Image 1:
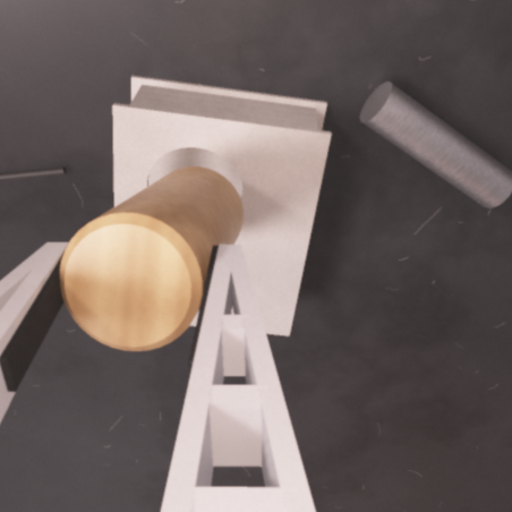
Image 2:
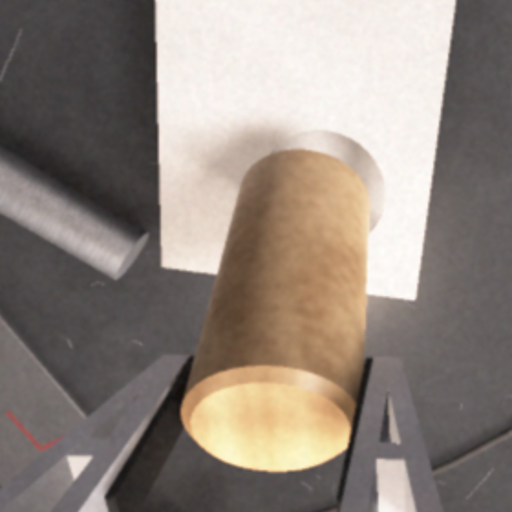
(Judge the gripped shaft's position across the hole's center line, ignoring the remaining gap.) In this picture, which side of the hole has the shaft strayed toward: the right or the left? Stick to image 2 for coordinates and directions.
It has strayed toward the left.

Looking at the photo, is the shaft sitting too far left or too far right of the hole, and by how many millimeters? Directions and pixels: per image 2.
Too far left, 2.0 mm

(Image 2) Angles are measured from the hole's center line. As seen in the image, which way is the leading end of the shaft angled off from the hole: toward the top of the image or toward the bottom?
top

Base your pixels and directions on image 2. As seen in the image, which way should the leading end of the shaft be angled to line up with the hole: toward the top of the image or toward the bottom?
bottom

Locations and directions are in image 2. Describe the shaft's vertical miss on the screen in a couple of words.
Too far up

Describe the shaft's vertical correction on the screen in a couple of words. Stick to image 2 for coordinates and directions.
Move it down

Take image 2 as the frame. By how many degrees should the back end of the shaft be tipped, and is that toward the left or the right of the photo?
4°, toward the left.

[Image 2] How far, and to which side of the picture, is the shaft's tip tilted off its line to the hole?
4° to the left
